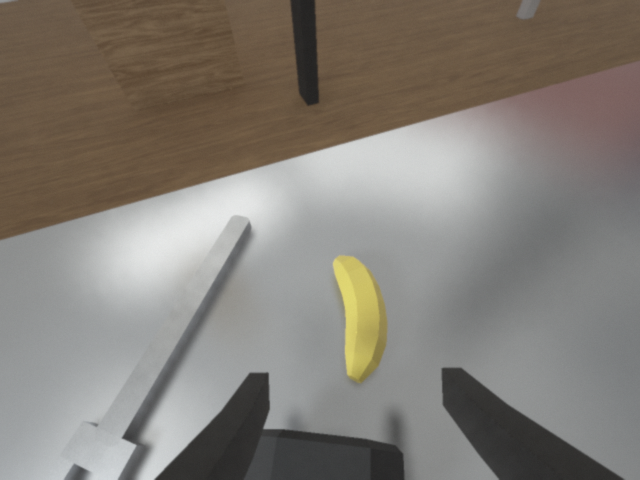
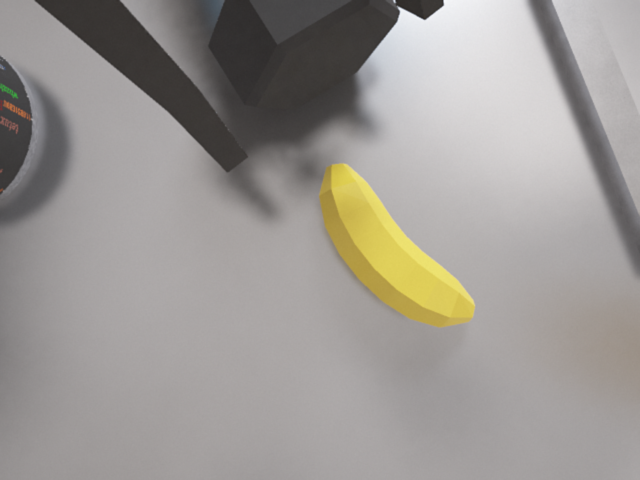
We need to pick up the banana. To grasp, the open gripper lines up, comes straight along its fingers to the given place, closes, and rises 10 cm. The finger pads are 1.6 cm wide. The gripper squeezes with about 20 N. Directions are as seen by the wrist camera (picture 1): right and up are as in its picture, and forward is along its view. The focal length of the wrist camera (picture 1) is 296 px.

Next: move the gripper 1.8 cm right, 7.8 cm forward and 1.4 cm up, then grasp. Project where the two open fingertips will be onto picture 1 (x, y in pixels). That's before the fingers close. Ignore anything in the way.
(315, 311) and (420, 308)

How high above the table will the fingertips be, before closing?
1.1 cm

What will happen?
It's held firmly, and lifts cleanly.
